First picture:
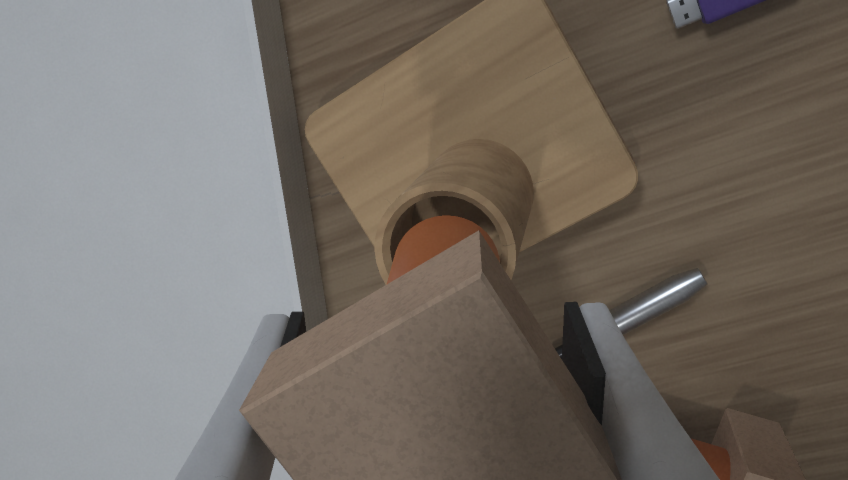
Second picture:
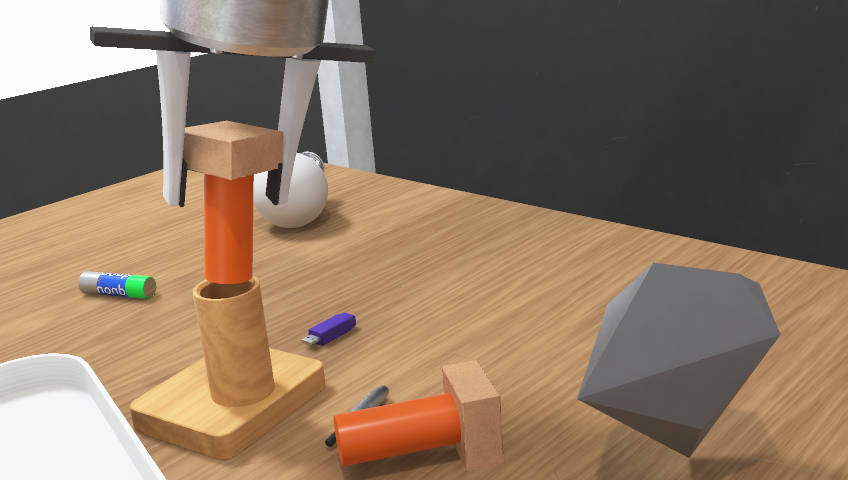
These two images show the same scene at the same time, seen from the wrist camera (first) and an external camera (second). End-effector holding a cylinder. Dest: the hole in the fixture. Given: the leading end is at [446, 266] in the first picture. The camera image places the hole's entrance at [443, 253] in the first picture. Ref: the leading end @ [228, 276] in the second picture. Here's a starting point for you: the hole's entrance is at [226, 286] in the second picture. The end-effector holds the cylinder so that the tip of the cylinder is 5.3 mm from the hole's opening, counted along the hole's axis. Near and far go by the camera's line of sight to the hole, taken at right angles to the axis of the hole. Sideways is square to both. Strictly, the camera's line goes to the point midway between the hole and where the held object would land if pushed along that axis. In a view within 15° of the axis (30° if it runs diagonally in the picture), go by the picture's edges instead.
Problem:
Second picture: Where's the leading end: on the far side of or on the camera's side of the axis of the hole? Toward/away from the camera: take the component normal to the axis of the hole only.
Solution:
camera's side
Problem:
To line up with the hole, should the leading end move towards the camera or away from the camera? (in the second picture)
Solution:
away
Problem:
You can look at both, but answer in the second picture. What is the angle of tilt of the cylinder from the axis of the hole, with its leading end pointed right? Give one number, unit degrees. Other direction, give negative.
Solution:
-9
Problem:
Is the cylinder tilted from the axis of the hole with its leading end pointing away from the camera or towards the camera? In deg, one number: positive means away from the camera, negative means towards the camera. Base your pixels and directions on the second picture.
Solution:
-2
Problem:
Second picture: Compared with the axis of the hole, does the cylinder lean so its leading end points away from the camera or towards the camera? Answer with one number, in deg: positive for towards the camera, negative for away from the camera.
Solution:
2
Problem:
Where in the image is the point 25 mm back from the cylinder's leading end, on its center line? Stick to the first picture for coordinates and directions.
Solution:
[443, 314]
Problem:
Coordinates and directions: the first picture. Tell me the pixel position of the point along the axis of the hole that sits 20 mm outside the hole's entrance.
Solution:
[424, 286]
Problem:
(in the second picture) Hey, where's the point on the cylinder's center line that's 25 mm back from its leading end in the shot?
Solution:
[228, 224]
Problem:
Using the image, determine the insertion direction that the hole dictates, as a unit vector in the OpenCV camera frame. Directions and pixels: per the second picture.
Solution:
[0.07, 0.93, 0.36]
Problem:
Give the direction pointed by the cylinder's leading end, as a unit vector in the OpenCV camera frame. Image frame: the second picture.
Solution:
[-0.06, 0.95, 0.29]
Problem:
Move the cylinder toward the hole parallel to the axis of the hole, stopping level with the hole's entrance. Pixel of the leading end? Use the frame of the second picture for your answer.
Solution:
[230, 286]
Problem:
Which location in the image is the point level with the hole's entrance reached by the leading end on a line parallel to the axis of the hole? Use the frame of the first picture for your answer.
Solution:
[451, 258]
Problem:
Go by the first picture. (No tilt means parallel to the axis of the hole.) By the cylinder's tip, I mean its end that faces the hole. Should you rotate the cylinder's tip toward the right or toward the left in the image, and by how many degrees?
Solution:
Toward the right, 8°
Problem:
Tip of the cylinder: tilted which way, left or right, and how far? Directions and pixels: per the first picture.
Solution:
8° to the left
